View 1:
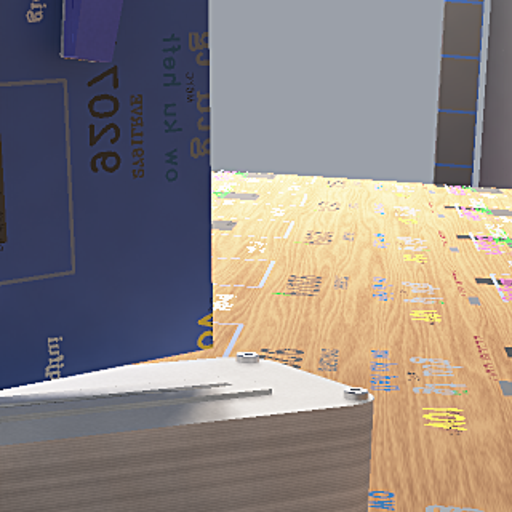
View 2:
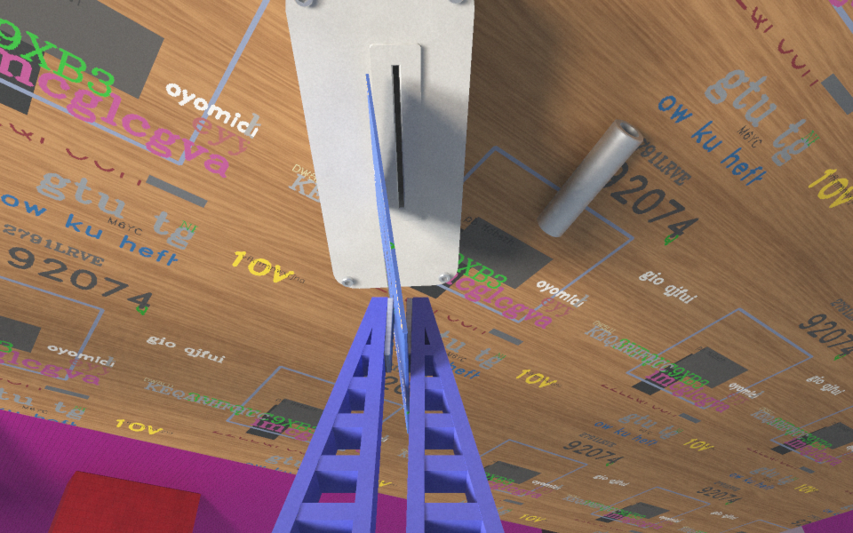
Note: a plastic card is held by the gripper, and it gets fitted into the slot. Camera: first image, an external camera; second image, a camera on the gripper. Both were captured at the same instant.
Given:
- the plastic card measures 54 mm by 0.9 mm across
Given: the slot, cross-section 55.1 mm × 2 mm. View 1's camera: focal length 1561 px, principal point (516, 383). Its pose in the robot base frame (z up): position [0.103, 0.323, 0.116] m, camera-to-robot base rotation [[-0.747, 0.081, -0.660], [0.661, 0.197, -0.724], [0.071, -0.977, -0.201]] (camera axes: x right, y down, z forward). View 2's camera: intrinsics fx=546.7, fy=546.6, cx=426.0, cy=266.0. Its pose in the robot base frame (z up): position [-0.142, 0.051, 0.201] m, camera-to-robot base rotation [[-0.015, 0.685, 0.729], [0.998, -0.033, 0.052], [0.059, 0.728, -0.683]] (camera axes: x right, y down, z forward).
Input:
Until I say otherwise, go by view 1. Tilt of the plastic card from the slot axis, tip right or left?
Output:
Right
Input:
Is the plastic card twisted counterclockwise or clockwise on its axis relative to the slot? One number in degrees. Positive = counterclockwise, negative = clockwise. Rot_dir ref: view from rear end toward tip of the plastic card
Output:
0
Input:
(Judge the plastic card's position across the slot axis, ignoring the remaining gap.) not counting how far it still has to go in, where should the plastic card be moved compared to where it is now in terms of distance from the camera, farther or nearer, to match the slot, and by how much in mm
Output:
nearer, 8 mm
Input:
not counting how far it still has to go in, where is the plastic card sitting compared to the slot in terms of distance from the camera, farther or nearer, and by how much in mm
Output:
farther, 8 mm
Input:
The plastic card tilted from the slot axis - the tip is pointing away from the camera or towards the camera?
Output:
Away
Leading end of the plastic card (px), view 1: (93, 371)
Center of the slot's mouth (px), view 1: (105, 396)
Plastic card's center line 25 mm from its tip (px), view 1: (88, 249)
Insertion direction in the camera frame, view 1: [-0.07, 0.98, 0.20]
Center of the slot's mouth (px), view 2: (399, 145)
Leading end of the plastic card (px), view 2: (373, 146)
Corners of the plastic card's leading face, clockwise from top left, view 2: (365, 77), (369, 77), (378, 201), (376, 201)
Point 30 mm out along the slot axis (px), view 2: (401, 203)
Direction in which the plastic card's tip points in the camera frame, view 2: [-0.15, -0.79, 0.59]
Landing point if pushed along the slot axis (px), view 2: (373, 141)
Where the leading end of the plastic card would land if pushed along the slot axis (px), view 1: (93, 386)
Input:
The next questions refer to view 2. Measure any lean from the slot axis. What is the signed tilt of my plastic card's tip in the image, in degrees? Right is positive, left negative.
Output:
-6°
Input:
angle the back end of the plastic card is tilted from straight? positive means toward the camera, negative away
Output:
-6°
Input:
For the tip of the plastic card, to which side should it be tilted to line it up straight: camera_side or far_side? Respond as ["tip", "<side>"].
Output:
["tip", "far_side"]
